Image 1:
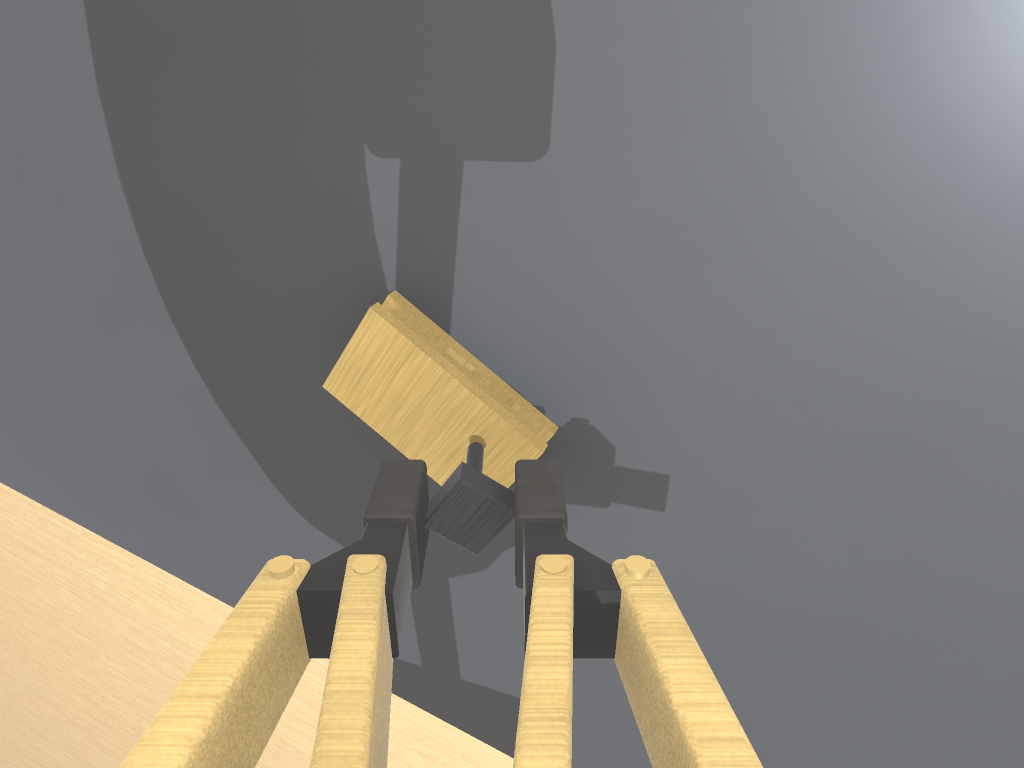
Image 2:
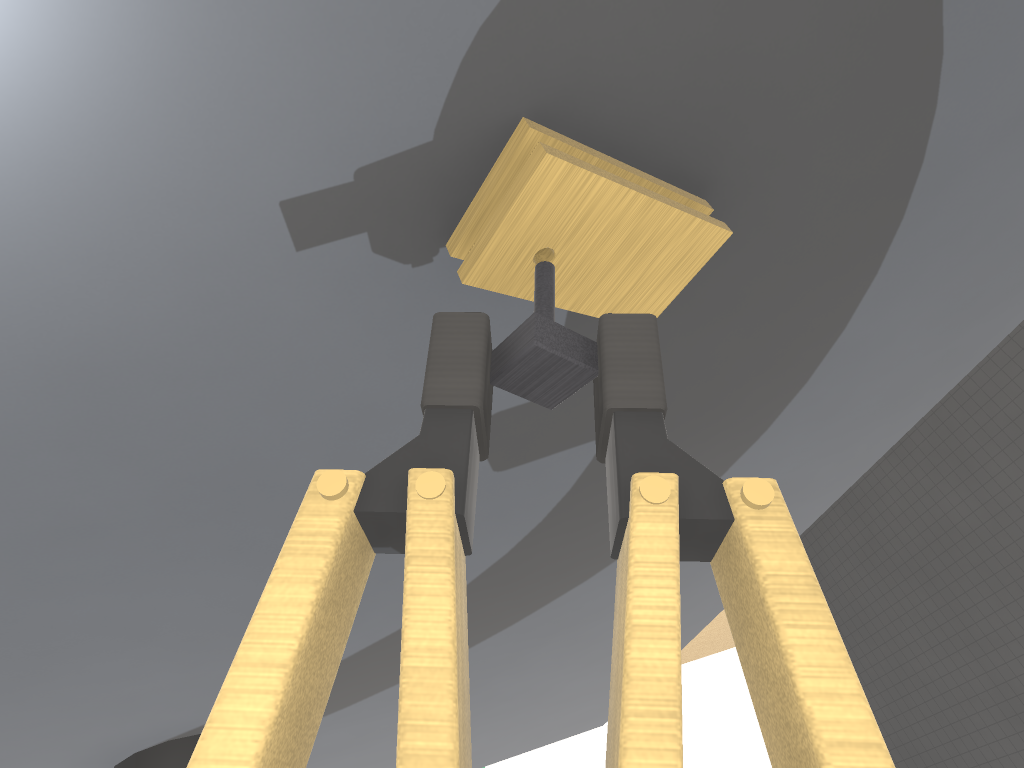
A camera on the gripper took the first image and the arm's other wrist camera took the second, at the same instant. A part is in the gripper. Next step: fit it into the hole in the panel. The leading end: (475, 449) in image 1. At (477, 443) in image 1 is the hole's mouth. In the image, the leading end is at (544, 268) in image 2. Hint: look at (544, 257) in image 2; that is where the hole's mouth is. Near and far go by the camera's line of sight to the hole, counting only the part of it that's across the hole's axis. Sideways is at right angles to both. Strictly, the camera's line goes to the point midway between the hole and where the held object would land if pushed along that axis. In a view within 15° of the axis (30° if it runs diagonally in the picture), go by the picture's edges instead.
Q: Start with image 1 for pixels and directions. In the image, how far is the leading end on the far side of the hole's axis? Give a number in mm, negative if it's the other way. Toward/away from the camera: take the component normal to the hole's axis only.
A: -1
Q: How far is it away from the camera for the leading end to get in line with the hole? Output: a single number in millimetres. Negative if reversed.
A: +1
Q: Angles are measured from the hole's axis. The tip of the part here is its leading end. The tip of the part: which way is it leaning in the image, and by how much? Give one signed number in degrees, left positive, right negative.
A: 17°
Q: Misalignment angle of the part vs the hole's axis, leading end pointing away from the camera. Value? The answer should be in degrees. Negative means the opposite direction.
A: +13
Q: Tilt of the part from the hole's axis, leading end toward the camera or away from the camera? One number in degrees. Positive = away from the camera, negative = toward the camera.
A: +13
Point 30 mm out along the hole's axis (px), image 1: (424, 511)
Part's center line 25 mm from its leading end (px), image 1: (470, 508)
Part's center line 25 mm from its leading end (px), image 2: (543, 362)
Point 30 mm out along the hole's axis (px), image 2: (600, 358)
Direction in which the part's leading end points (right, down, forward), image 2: [0.04, -0.81, 0.59]
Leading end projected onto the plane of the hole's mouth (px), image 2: (539, 259)
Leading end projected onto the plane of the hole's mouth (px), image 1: (480, 443)
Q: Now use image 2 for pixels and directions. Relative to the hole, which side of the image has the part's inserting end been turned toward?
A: Right
